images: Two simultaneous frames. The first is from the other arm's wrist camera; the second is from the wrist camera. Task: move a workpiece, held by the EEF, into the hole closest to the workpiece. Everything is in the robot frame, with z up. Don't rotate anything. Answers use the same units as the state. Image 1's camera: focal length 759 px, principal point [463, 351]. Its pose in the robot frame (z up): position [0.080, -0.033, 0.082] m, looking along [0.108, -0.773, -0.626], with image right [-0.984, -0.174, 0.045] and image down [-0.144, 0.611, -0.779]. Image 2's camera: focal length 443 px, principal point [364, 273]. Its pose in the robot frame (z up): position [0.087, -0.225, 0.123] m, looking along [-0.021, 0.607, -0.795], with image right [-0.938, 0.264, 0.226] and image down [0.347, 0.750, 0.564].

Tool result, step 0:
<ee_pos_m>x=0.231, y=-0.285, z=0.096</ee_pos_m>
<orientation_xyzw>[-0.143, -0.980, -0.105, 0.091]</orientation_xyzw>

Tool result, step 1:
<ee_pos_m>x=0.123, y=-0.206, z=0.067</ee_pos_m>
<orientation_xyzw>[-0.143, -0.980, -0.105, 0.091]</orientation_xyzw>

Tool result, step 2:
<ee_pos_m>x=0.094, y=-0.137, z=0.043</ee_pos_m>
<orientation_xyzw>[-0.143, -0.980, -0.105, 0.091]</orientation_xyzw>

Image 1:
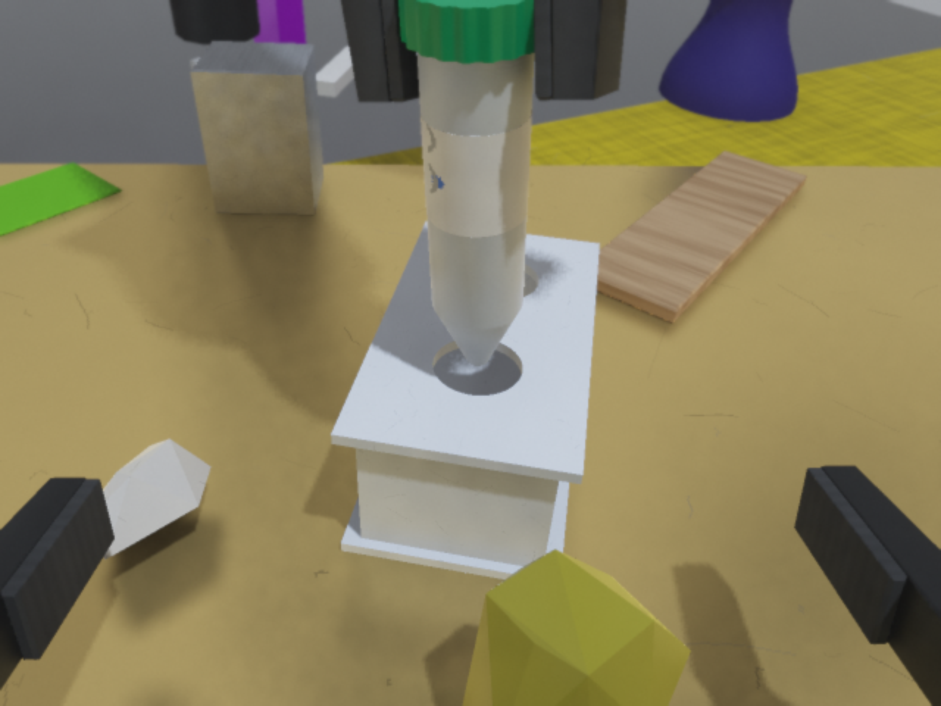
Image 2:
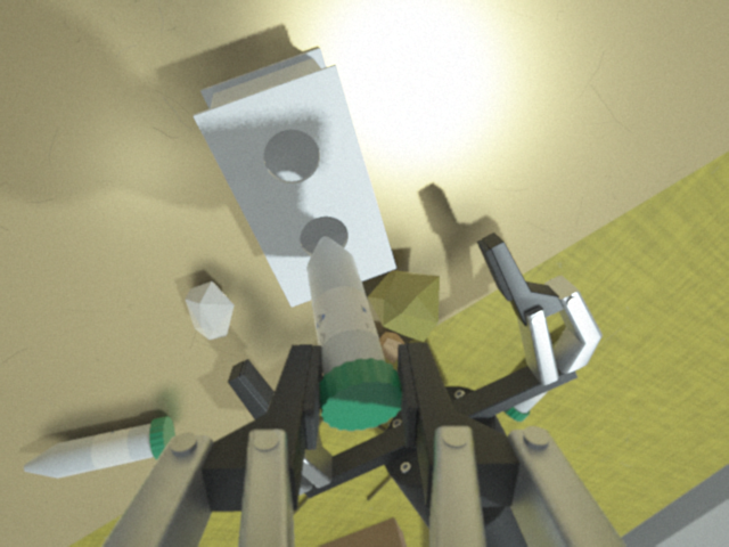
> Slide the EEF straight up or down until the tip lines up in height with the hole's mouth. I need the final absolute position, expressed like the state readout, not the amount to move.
x=0.094, y=-0.137, z=0.041

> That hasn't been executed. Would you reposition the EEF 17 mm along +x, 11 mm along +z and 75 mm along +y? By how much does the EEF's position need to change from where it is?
x=0.017, y=0.075, z=0.011

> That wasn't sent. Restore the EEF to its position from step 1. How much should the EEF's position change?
x=0.029, y=-0.069, z=0.024
